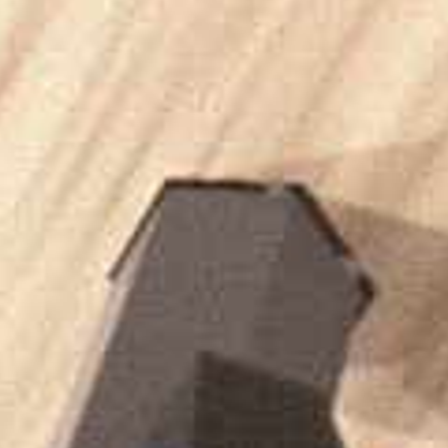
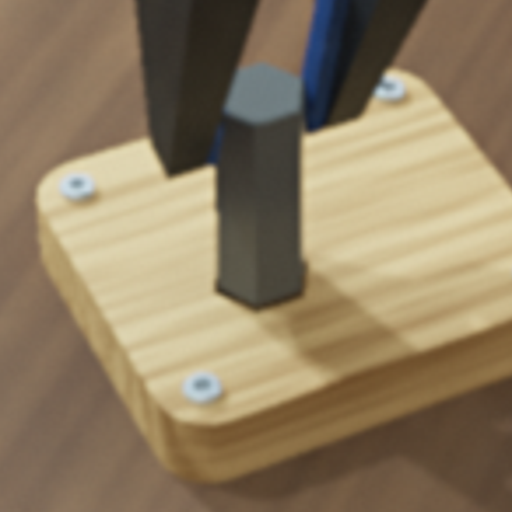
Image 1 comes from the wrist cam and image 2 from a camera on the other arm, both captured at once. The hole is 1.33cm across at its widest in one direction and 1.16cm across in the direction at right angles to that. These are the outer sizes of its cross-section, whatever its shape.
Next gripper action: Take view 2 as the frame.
It's lined up and straight, so push it straight in.
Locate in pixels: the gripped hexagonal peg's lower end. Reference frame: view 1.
[237, 283]
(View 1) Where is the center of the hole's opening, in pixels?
[241, 284]
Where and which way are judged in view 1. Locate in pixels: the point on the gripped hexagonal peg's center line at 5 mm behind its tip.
[218, 343]
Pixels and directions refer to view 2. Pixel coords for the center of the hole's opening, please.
[261, 276]
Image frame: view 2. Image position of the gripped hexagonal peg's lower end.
[260, 274]
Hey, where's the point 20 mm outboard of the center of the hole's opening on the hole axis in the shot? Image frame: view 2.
[260, 158]
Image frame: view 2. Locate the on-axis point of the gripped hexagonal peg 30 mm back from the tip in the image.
[258, 92]
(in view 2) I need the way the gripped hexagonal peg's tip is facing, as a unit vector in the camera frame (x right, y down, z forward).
[-0.05, 0.79, 0.61]
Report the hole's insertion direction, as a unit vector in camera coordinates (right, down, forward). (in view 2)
[-0.05, 0.79, 0.61]
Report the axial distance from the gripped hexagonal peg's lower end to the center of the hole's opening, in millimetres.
0 mm
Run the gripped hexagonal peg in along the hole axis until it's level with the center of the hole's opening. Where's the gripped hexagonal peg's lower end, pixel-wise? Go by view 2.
[260, 275]
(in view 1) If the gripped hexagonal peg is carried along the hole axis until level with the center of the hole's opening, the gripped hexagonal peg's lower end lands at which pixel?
[238, 281]
